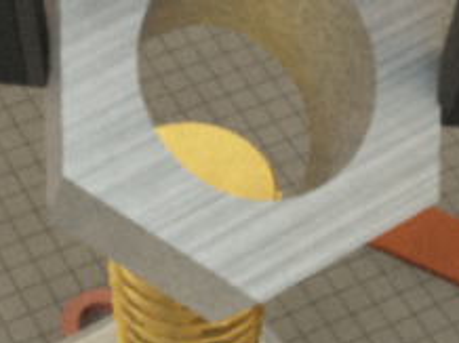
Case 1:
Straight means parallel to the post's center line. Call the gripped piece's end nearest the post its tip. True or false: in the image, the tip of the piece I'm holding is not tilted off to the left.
False
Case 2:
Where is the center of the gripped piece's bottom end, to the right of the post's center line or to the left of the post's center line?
right
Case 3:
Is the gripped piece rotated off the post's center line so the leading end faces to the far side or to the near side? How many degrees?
far side, 28°
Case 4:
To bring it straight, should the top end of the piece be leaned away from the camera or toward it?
Lean it 28 degrees away from the camera.
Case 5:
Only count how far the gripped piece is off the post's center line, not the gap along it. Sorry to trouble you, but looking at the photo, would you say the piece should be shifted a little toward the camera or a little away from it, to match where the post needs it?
away
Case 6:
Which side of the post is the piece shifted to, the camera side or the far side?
The camera side, 3.7 mm.
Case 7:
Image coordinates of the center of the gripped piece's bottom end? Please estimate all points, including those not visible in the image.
(211,133)
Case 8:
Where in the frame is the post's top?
(192,185)
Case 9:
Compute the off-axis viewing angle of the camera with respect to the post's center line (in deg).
42°
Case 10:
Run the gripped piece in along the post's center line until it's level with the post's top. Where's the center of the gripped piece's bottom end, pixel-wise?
(207,209)
